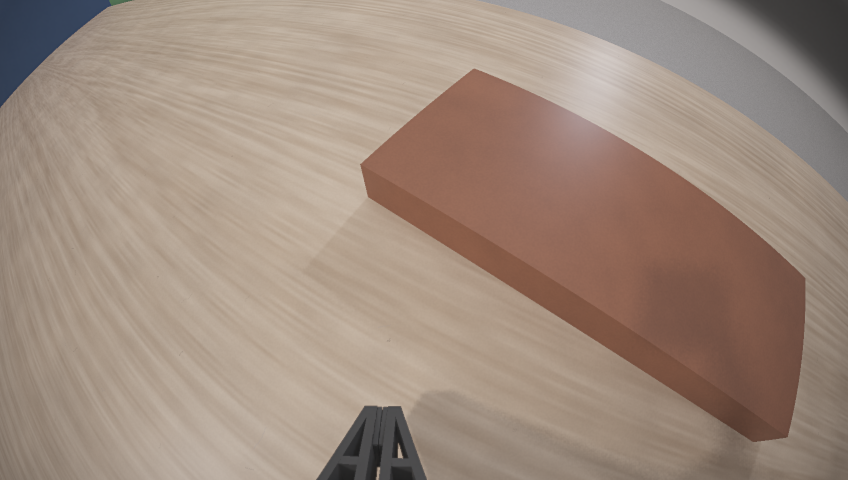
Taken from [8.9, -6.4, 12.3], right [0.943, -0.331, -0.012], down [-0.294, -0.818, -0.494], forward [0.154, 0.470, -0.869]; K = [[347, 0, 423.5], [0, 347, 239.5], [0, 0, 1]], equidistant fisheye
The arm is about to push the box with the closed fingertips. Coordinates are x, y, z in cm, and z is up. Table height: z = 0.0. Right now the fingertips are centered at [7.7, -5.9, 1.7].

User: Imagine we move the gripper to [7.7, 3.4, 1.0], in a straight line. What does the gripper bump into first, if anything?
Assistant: Nothing
